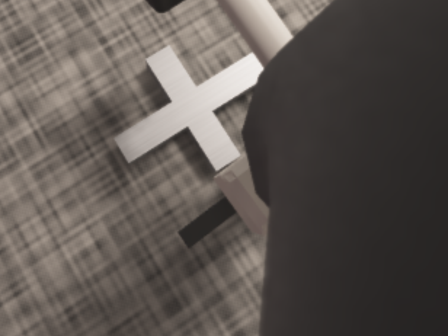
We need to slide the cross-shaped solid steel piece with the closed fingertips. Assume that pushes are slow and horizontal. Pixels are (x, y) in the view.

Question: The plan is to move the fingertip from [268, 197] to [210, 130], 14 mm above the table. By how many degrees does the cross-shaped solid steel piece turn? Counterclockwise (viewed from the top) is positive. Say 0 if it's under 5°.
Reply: 0
